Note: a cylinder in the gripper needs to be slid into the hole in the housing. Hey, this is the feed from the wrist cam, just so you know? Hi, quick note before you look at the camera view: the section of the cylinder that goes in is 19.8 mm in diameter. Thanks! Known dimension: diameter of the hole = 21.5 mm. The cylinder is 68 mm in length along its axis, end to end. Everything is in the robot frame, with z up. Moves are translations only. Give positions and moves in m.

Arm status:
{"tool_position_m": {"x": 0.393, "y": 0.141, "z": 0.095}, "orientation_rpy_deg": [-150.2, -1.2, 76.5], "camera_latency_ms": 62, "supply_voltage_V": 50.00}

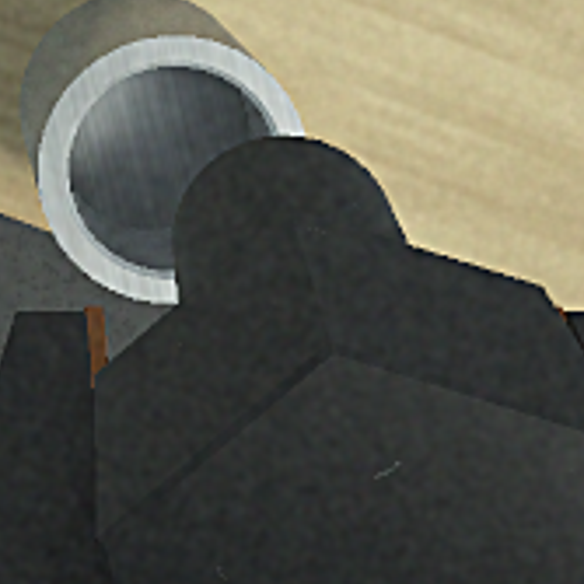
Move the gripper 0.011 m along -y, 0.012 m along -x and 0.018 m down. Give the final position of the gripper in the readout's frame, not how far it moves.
{"x": 0.381, "y": 0.130, "z": 0.077}
